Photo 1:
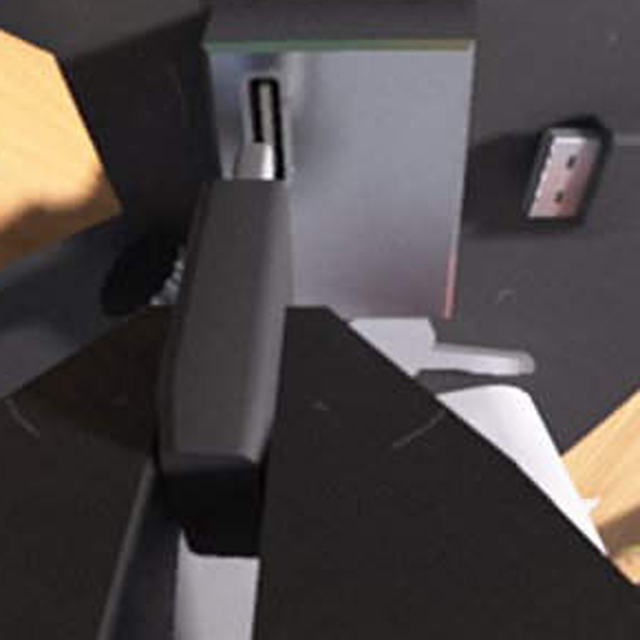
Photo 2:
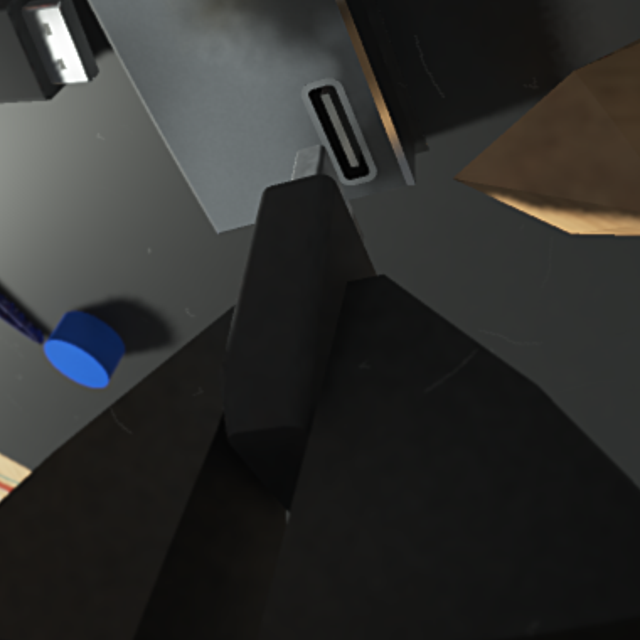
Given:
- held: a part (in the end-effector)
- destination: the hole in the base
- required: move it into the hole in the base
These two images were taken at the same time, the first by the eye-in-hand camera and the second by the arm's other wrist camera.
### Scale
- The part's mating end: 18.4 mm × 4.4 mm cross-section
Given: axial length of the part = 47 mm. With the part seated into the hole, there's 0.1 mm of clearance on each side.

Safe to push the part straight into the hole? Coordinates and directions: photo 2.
Yes. It's lined up and straight, so guide it straight in.
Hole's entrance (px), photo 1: (267, 132)
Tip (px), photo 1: (257, 201)
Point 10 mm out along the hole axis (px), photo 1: (262, 170)
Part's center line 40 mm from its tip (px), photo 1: (225, 451)
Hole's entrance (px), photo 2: (340, 134)
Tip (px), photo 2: (331, 196)
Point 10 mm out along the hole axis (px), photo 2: (335, 169)
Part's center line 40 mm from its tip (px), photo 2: (305, 425)
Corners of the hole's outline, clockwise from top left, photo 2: (306, 90), (333, 82), (371, 174), (346, 181)
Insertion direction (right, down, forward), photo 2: [0.00, -0.60, 0.80]
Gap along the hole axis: 16.9 mm
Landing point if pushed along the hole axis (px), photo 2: (340, 133)
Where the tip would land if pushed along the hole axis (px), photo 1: (267, 132)
